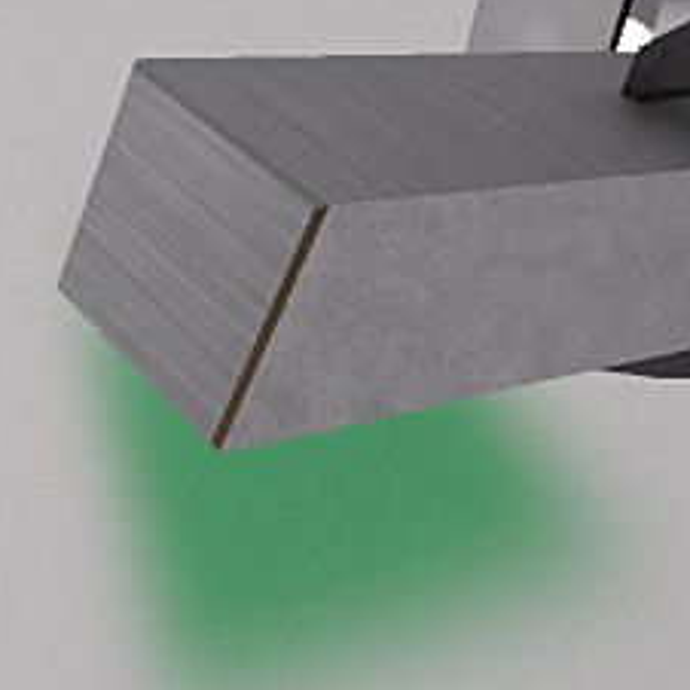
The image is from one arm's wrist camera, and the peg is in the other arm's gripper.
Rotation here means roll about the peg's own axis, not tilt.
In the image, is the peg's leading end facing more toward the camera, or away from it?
Toward
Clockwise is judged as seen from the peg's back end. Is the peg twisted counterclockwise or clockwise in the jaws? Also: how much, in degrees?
Counterclockwise, 6 degrees
